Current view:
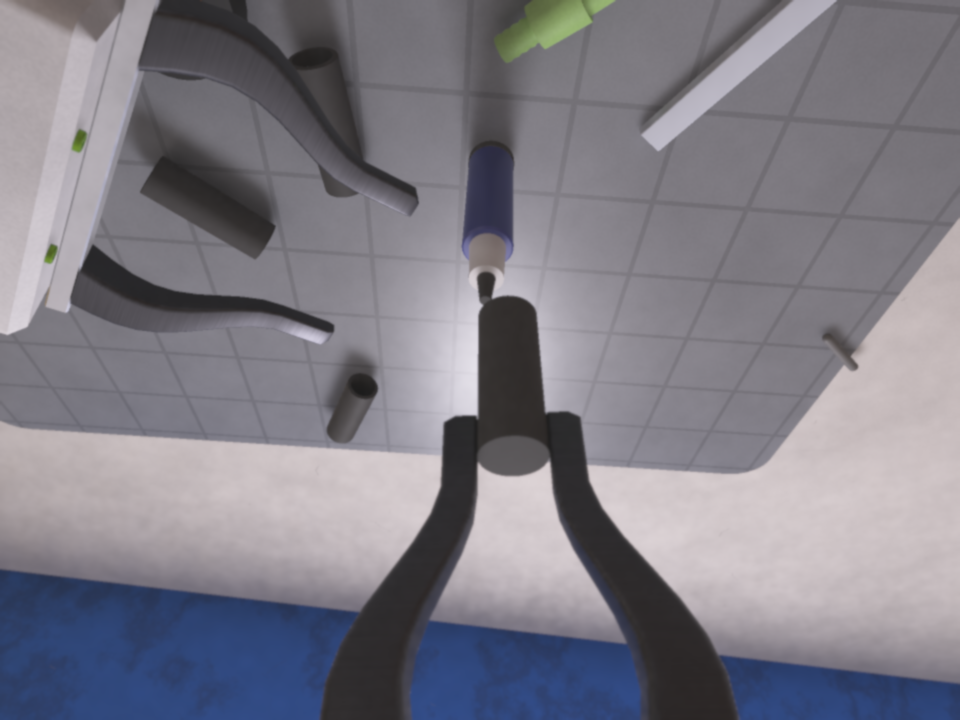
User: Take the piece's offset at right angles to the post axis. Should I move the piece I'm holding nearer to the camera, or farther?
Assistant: I should move it farther.

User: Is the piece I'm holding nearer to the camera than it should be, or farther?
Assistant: It's nearer than it should be.

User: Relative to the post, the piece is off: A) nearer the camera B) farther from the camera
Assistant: A

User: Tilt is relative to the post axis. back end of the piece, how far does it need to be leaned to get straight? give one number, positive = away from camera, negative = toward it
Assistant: +2°

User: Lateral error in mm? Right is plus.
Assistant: 6.0 mm

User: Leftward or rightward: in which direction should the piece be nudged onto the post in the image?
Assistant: Leftward

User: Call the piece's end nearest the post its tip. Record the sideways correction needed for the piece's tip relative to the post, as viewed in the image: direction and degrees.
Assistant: Right, 2°
